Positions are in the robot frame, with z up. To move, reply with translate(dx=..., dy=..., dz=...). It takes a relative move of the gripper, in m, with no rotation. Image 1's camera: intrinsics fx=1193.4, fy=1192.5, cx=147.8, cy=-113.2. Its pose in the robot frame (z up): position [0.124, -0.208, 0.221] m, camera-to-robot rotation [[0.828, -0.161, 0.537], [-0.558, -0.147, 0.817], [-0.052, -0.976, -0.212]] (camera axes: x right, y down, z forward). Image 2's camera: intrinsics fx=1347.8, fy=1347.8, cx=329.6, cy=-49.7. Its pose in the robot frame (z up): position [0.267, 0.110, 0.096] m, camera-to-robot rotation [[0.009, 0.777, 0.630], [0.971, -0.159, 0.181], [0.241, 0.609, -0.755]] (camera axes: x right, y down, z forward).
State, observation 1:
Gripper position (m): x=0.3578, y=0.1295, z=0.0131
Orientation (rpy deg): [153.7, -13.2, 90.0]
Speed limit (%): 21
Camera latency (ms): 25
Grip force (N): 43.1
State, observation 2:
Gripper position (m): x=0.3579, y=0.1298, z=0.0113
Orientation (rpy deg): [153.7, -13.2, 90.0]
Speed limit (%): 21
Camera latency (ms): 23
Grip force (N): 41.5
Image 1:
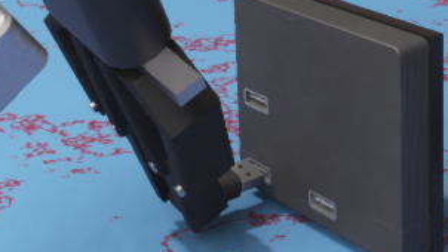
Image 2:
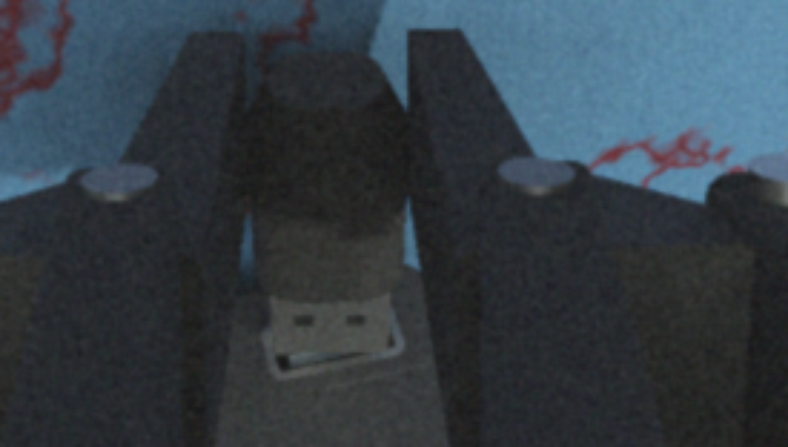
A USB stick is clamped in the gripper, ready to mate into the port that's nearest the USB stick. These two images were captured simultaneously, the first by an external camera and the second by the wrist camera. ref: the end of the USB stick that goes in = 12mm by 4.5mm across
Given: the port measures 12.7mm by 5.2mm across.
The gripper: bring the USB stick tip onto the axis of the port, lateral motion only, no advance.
translate(dx=0.0000, dy=0.0004, dz=-0.0007)

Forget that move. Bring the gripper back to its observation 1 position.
translate(dx=-0.0001, dy=-0.0003, dz=0.0018)
